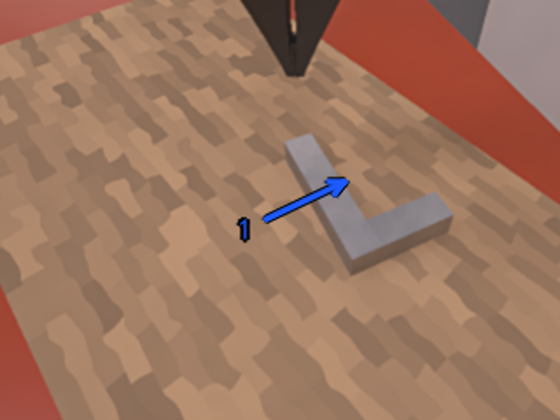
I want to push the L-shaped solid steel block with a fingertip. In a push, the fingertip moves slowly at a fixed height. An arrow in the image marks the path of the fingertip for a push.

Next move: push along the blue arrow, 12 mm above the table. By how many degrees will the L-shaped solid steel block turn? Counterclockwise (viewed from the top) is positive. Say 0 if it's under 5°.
-28
